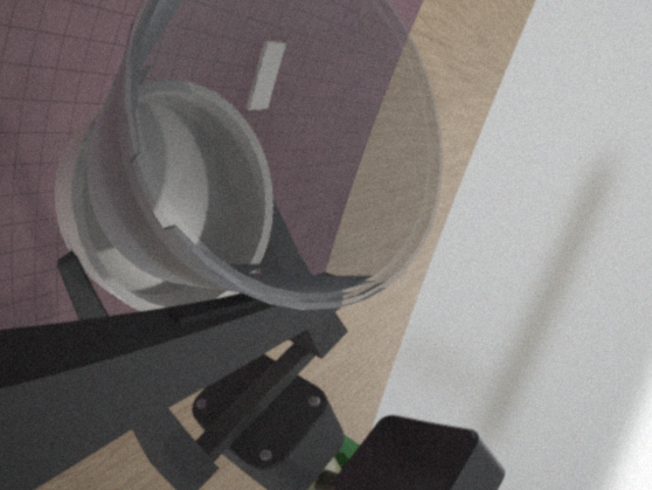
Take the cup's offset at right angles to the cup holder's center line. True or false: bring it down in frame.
True
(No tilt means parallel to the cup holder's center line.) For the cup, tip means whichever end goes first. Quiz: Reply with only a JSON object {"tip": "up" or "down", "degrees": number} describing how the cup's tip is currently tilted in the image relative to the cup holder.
{"tip": "down", "degrees": 10}
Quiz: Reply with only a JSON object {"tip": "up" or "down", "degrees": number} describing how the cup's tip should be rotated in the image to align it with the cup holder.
{"tip": "up", "degrees": 10}
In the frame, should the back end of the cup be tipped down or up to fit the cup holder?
down
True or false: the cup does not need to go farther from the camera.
False
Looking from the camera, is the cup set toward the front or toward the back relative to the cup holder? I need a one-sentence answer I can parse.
It is set toward the front.
